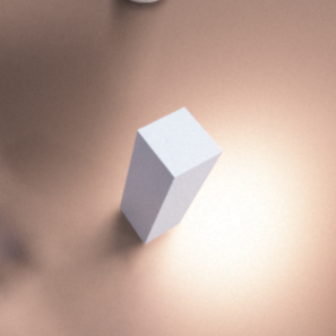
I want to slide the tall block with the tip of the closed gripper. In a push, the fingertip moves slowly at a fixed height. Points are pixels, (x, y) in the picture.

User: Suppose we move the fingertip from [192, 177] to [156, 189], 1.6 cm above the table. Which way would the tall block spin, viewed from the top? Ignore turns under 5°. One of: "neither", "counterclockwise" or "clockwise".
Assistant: counterclockwise
